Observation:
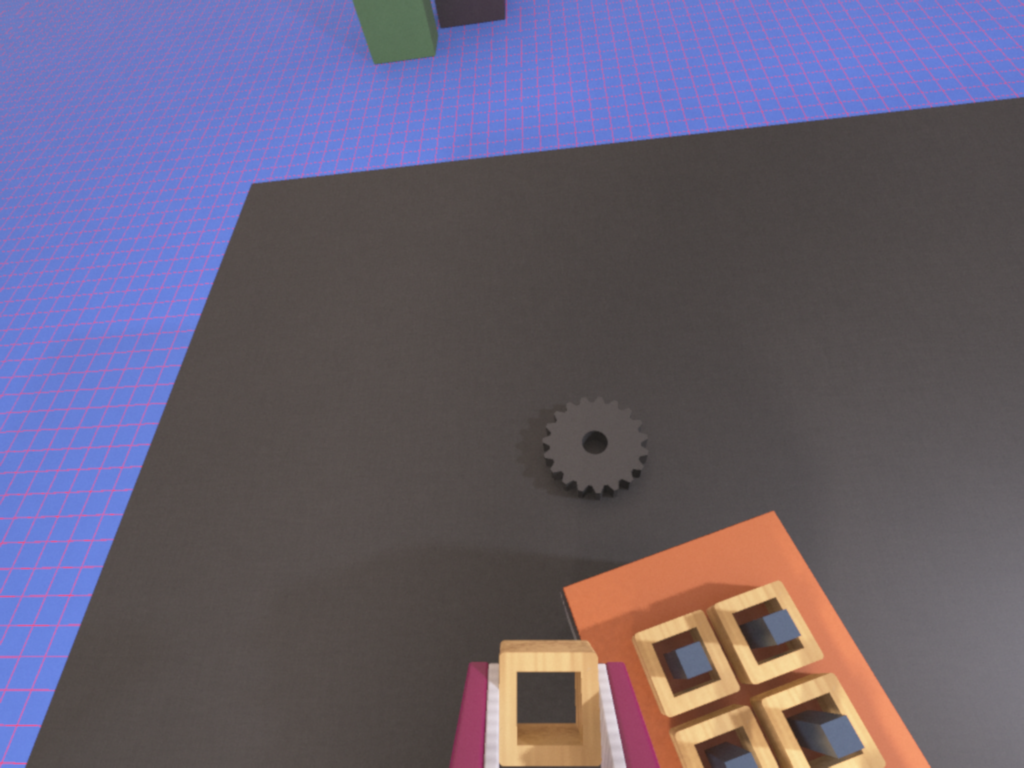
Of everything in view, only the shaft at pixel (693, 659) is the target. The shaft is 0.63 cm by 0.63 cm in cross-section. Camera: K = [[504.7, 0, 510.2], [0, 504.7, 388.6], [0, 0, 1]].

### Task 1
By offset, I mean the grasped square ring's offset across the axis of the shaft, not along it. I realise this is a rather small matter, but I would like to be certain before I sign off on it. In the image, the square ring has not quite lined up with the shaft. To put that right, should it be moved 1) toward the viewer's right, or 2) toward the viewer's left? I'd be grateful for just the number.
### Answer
1

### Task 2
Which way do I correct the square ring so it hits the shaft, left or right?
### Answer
right

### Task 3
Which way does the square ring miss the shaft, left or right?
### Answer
left

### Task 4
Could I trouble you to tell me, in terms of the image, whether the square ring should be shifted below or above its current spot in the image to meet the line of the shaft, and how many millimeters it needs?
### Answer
Above, 6.1 mm

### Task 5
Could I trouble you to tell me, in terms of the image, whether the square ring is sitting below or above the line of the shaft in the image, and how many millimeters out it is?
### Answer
Below, 6.1 mm

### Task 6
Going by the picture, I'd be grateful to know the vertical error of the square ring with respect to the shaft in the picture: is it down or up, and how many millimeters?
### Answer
Down, 6.1 mm

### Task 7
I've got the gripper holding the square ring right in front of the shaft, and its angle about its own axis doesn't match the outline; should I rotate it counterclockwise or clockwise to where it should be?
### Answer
Rotate it 18.8° counterclockwise.

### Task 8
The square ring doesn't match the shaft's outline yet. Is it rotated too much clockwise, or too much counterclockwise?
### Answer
It's rotated too much clockwise.

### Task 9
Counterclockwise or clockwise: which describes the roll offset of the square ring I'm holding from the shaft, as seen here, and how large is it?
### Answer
Clockwise, 18.8°.

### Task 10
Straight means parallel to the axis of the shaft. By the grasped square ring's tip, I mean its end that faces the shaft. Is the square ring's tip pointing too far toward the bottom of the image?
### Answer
No

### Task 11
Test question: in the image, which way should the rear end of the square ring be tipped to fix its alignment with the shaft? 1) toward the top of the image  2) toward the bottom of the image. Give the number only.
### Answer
1

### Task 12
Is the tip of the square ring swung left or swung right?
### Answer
It's swung left.
